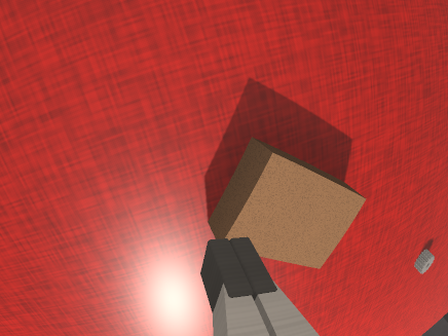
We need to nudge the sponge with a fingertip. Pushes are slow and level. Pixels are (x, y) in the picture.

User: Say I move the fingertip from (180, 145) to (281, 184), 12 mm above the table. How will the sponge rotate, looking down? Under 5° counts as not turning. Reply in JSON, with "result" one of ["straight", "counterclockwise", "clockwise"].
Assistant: {"result": "clockwise"}
